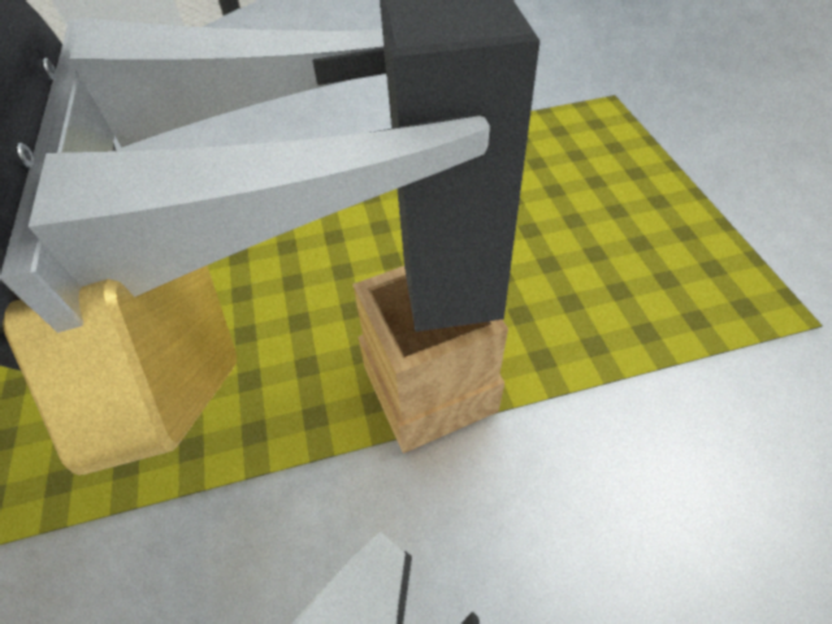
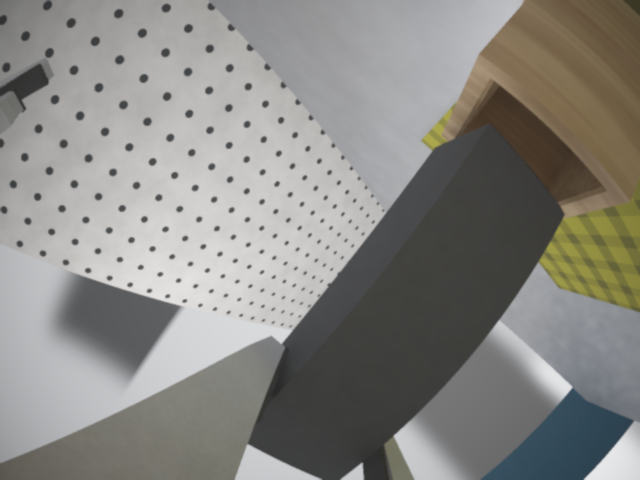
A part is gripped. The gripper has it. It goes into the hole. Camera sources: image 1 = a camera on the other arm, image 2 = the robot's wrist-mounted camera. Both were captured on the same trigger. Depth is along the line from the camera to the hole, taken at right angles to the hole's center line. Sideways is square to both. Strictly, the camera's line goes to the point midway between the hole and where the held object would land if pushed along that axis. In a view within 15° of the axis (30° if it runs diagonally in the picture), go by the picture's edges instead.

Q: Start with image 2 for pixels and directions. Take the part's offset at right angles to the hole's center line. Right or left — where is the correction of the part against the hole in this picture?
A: Right
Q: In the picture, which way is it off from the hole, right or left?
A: left
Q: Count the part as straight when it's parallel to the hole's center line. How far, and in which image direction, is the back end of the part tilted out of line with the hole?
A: 3° to the right
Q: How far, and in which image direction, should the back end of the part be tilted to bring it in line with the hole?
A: 3° to the left
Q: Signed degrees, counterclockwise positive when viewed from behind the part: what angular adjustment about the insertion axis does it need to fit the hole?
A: +16
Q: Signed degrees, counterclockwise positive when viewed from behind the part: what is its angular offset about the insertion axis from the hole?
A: -16
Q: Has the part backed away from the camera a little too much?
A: Yes
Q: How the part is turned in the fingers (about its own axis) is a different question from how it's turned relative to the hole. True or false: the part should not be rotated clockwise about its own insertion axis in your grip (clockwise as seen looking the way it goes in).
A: True
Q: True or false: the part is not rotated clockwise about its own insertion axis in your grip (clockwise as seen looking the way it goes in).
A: False
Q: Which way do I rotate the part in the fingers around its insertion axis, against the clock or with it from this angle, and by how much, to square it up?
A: Against the clock, 6°
